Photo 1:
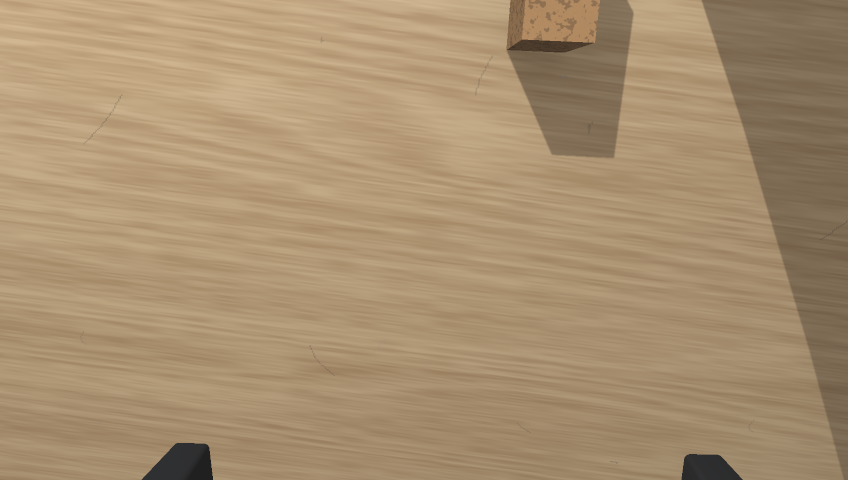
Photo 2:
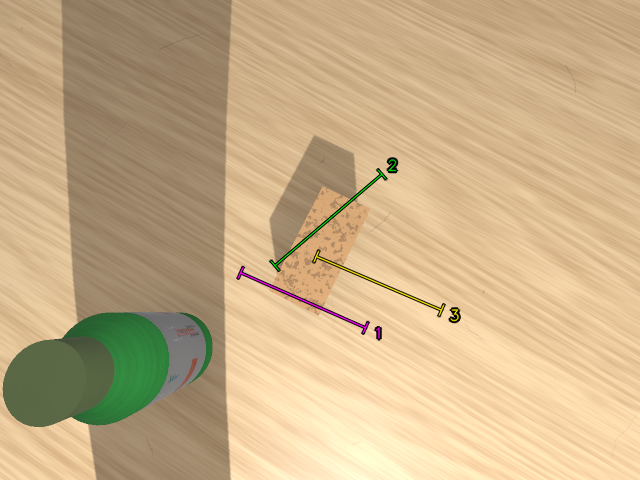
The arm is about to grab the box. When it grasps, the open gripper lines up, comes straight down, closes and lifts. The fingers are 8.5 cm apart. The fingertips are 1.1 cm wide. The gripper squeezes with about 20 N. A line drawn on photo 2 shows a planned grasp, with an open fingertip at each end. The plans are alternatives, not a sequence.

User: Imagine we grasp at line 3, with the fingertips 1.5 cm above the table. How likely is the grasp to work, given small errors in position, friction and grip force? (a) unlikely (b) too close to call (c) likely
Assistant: a

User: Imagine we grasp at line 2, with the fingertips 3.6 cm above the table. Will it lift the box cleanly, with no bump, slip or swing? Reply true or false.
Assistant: false
